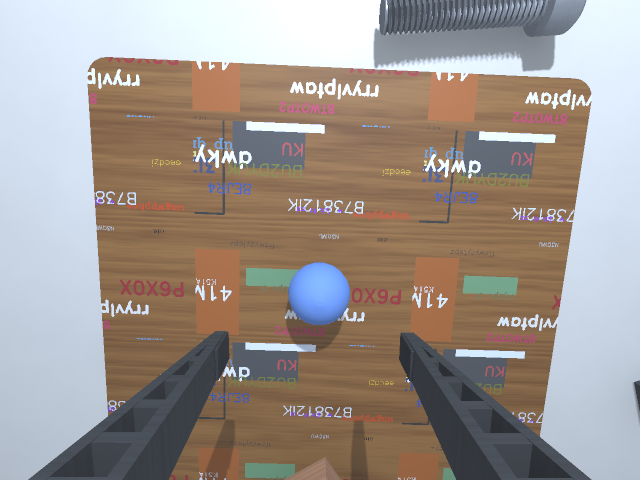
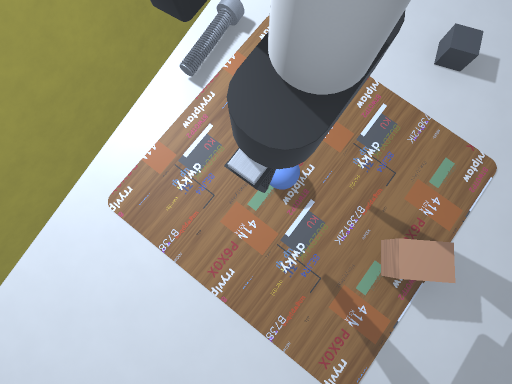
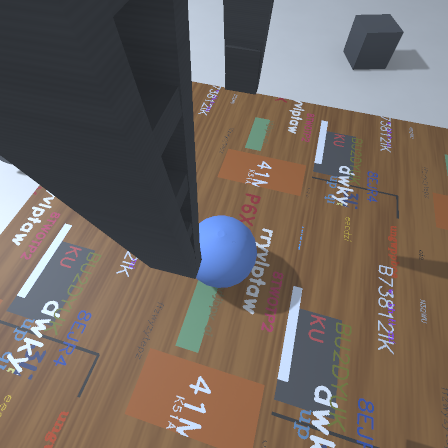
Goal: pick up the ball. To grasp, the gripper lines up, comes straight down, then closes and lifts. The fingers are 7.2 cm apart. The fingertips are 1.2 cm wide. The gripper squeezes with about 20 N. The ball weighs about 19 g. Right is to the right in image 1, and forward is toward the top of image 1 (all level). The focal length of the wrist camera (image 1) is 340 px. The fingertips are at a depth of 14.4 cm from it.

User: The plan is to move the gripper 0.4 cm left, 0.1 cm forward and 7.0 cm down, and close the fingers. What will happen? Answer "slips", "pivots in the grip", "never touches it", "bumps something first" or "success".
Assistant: success

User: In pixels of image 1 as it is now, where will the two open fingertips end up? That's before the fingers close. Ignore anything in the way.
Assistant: (251, 291) and (366, 292)

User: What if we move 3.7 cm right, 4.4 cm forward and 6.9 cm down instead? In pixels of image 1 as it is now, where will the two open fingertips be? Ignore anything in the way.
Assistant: (315, 224) and (434, 225)

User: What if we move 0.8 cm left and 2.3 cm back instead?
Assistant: (213, 396) and (379, 396)

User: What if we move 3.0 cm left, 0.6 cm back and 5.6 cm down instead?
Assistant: (202, 310) and (325, 311)

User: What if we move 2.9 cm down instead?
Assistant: (243, 318) and (385, 319)

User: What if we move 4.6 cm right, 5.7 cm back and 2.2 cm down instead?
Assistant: (334, 429) and (474, 429)

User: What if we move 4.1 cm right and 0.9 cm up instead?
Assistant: (327, 354) and (507, 355)

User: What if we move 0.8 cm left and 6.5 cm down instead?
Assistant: (243, 296) and (361, 297)
